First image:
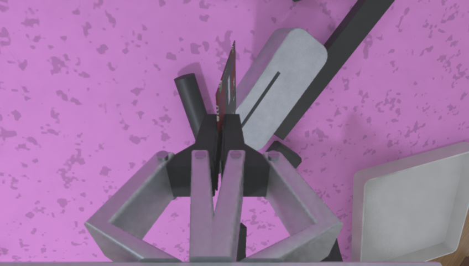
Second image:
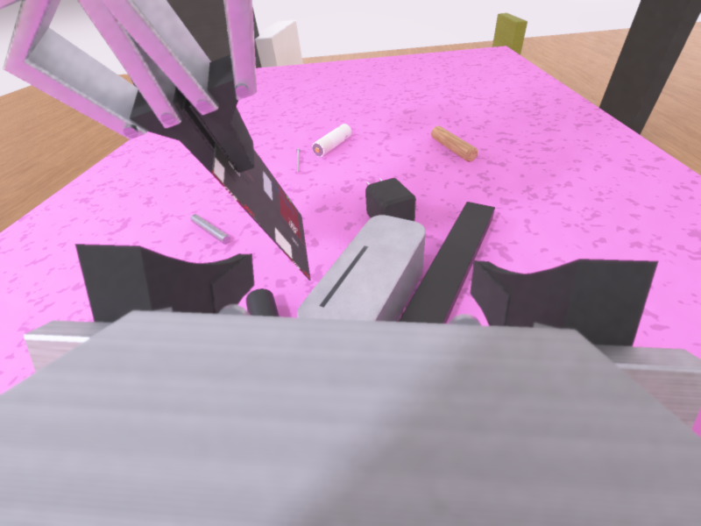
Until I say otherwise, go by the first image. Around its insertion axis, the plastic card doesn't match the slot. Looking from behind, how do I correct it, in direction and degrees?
Clockwise by 36°

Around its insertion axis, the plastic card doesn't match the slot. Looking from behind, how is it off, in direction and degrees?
Counter-clockwise by 36°

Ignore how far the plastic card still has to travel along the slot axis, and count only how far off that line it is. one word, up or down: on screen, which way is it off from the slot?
up

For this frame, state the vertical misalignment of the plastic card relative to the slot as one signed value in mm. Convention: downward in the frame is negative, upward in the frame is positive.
+21.9 mm

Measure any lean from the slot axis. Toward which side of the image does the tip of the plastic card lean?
Right

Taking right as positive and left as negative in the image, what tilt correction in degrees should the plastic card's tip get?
-16°

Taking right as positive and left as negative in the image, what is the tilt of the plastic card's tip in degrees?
16°

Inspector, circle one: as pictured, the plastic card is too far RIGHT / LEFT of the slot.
Left

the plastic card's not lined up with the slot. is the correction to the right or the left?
to the right

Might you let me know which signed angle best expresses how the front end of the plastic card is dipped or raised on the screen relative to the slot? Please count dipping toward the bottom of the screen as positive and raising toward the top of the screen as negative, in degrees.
-12°

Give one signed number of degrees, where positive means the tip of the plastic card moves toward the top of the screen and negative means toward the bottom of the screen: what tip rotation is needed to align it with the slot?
-12

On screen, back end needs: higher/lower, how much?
Higher, 12°
